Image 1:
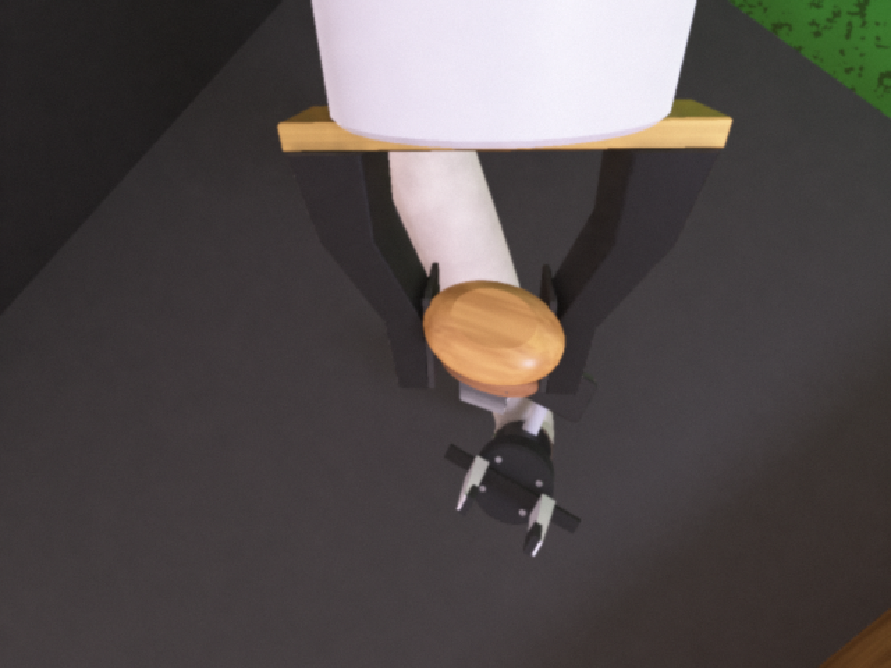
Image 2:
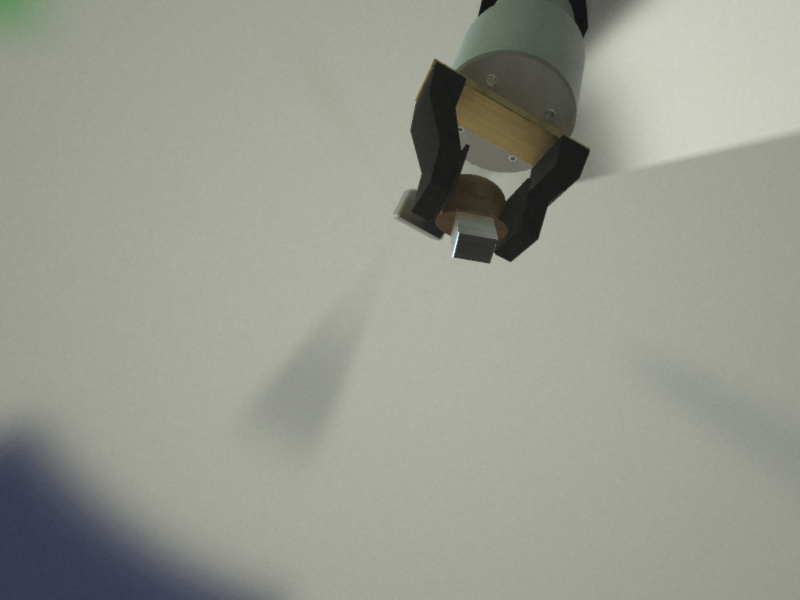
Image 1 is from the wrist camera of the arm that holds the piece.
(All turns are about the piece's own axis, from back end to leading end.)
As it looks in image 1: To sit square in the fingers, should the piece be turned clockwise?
no
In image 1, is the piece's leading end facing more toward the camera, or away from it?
away
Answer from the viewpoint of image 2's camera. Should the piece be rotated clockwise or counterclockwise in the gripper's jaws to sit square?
clockwise
